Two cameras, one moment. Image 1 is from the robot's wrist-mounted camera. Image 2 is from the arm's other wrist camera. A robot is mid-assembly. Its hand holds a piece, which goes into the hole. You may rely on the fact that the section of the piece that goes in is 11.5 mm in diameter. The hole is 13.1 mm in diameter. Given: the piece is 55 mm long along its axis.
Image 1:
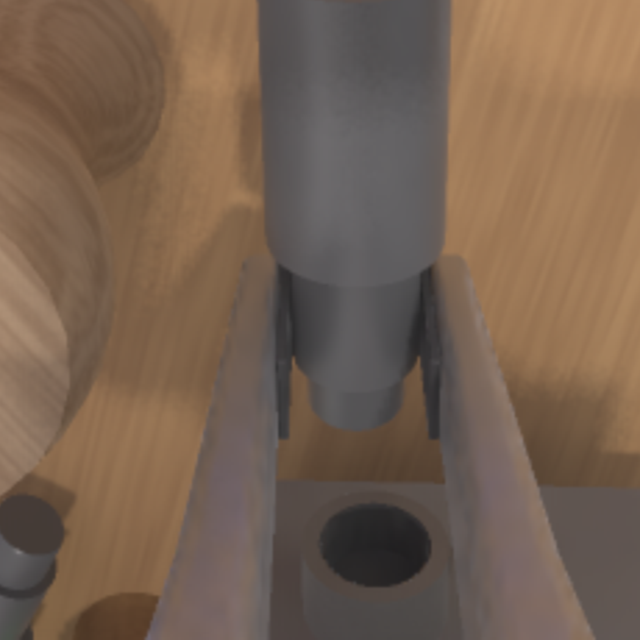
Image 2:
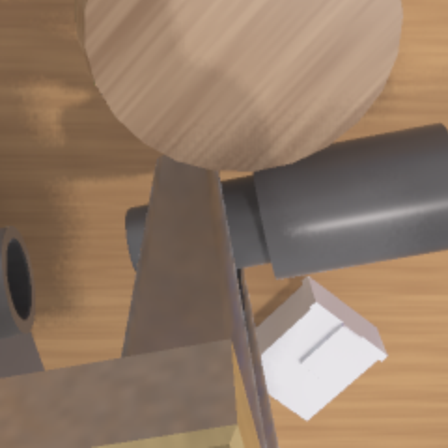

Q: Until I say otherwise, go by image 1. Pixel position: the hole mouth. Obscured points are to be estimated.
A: (375, 543)

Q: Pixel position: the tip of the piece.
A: (355, 397)

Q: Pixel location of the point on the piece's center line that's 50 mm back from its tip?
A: (354, 7)

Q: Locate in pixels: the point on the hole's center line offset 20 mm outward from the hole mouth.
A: (375, 406)

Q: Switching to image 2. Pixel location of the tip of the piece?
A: (133, 241)

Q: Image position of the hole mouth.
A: (19, 278)

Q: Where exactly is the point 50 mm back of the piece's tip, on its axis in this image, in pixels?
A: (425, 188)

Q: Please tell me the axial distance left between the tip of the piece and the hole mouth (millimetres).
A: 21.2 mm

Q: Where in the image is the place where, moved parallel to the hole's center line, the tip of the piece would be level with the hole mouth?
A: (15, 267)

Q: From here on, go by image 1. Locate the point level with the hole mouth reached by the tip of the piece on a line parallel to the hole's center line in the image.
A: (356, 542)

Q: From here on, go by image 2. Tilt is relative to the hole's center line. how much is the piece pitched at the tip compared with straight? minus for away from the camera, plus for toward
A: -3°

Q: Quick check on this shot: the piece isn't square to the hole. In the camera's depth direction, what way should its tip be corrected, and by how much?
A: Toward the camera, 3°

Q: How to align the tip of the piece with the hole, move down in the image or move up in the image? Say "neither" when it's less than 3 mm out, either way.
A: neither

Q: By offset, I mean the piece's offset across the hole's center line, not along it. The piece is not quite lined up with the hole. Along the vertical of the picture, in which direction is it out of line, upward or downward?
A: Upward

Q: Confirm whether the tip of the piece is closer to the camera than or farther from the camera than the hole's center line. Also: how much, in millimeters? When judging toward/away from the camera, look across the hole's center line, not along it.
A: Closer, 1.3 mm

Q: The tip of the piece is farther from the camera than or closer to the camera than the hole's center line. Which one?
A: Closer

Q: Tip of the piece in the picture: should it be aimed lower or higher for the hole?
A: lower

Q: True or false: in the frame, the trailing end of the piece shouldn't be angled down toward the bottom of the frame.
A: True
